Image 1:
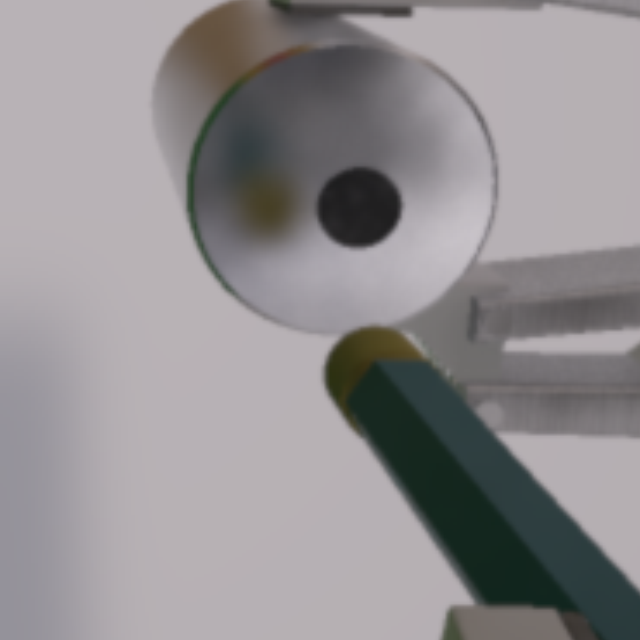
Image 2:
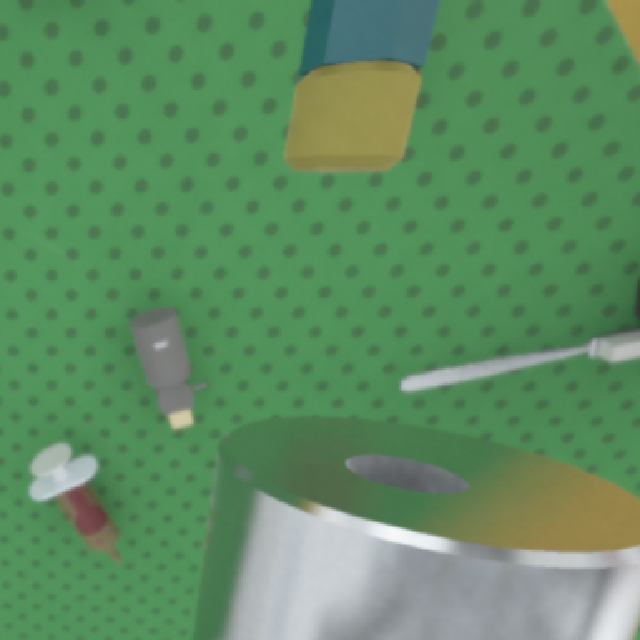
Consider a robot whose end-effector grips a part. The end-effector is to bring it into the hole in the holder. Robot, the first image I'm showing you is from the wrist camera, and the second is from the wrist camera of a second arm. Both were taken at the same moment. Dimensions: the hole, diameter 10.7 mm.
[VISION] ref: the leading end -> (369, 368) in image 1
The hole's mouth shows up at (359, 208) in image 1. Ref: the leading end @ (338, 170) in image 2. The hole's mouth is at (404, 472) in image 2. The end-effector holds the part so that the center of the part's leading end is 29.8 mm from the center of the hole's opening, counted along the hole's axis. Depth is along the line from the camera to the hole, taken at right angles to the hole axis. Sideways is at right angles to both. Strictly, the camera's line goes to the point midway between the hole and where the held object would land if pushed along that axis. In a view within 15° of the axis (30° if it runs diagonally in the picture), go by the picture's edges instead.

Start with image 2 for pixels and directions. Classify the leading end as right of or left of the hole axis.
left
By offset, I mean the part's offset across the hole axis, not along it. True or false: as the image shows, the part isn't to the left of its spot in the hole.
False
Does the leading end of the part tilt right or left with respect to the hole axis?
left
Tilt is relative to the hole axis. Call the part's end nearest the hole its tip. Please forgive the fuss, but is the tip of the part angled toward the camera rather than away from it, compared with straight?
No
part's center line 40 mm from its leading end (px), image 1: (540, 583)
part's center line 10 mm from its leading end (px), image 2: (361, 53)
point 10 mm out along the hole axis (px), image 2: (425, 379)
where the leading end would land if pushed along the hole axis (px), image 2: (289, 453)
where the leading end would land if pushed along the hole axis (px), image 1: (312, 278)
